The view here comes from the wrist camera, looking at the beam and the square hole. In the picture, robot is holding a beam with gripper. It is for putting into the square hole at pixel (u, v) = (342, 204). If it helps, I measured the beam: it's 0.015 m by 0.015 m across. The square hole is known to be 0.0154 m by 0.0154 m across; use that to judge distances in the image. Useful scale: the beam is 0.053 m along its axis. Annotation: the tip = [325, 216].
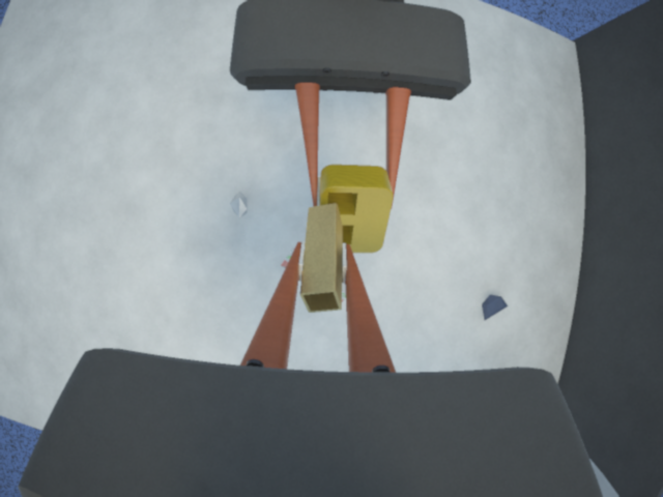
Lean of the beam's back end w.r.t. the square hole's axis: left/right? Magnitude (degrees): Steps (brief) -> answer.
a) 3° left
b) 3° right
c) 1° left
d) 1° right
Tip at [325, 216]
50 mm back along its center line: [321, 296]
If it were straight, that would be at [327, 295]
The difference has a component of 6.1 px left
At about 2.38 px/mm, that's 6.1 / 2.38 = 2.6 mm
Its back end leans asin(2.6 / 50) = 3° that way, so its tip points right
=> a
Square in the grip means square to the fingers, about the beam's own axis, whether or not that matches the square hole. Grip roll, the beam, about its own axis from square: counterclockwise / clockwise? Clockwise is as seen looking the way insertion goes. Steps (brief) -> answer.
Across its tip, its midline runs from [311, 218] to [339, 214]
Square in the fingers, that would run from [310, 215] to [340, 216]
So it's rolled about 15° counterclockwise
=> Counterclockwise
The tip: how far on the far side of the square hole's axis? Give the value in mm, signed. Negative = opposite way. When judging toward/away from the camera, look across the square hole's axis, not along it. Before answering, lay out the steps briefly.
Tip at [325, 216], square hole at [342, 204]
Gap along the axis ≈ 8.3 mm
Pushed straight in, it lands at [325, 205]
Its miss has a component of 0.9 px away from the camera
Scale that way ≈ 1.44 px/mm
Offset = 0.9 / 1.44 = 0.6 mm
=> +0.6
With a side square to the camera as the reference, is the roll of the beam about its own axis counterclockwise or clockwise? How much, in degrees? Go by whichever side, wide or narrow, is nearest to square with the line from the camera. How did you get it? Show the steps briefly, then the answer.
Across its tip, its midline runs from [311, 218] to [339, 214]
Square to the camera, that would run from [310, 215] to [340, 216]
So it's rolled about 15° counterclockwise
=> 15° counterclockwise
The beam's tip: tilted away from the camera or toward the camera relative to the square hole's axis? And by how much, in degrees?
1° toward
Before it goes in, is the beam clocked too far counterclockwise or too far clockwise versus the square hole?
counterclockwise
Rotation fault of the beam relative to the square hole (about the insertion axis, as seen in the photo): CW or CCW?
CCW
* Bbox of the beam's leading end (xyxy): [307, 203, 342, 228]
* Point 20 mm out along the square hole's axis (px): [344, 230]
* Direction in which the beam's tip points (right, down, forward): [0.02, -0.74, 0.68]
